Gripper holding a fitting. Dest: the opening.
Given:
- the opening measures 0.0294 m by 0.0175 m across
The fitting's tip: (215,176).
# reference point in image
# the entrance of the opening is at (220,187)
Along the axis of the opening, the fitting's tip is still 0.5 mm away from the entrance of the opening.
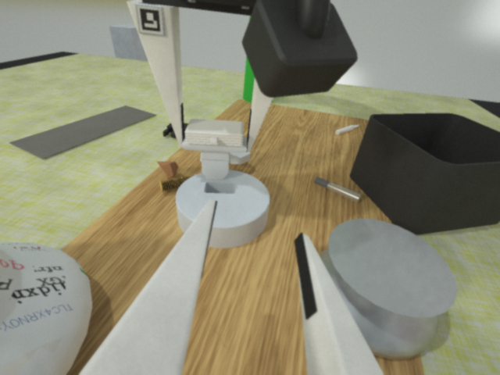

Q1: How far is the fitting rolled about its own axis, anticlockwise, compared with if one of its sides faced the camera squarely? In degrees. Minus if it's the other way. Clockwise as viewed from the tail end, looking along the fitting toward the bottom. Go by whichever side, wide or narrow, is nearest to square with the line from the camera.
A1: -5

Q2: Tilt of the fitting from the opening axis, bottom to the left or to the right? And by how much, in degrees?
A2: 0 degrees

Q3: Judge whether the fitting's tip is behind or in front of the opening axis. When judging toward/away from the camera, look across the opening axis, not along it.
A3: behind

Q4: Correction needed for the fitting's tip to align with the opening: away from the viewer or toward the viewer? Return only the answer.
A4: toward
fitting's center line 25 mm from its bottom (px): (215,155)
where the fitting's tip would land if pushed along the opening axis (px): (215,177)
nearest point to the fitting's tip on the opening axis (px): (220,187)
